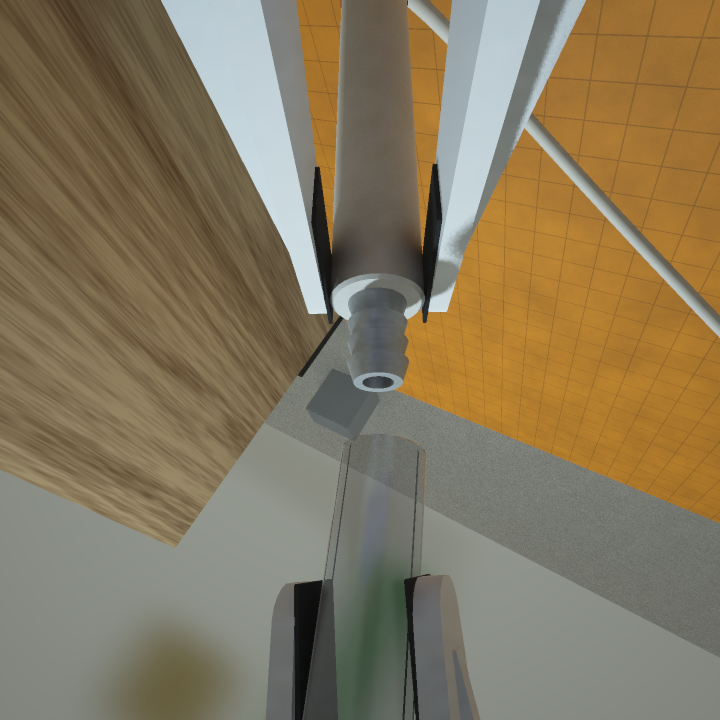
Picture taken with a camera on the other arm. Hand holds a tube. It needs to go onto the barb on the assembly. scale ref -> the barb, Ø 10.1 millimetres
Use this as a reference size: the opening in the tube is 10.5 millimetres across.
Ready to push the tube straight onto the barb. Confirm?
Not yet. Swing the tube's tail end 6.0° right and 7.4° away from the camera, pivoting on its leading end. Move the tube 0.8 mm left and 1.3 mm toward the camera. Then push it straight on.
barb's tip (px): (378, 382)
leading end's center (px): (384, 451)
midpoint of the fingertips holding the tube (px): (364, 579)
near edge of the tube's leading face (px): (384, 433)
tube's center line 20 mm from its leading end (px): (370, 594)
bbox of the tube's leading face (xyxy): [342, 432, 426, 466]
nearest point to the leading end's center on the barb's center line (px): (378, 448)
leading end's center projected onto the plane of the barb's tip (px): (383, 385)
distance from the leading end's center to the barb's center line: 1.5 mm
